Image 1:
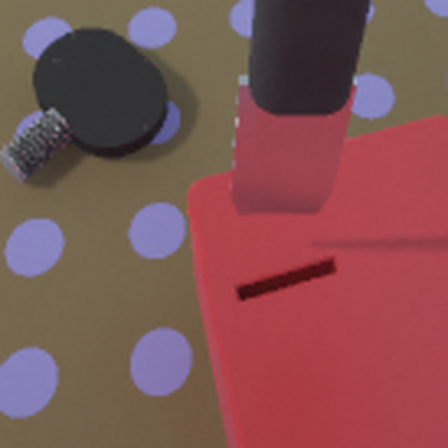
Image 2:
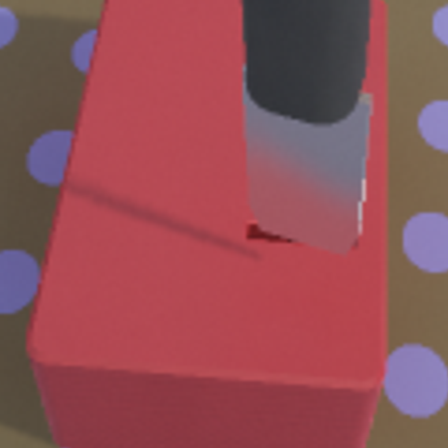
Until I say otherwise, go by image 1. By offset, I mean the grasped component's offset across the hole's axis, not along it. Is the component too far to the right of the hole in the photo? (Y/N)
N
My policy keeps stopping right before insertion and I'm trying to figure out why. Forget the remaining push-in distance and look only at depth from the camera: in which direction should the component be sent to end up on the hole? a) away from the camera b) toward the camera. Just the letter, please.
b
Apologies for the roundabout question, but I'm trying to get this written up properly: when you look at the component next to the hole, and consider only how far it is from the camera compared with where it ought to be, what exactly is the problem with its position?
It's too far from the camera
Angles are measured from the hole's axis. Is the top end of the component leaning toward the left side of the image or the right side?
Right side
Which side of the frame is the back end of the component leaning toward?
Right
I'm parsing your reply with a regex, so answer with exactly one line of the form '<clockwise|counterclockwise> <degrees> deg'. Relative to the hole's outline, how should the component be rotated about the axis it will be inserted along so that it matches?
counterclockwise 14 deg
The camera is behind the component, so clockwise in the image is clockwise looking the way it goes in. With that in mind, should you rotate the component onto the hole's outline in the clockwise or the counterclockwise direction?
Rotate it in the counterclockwise direction.
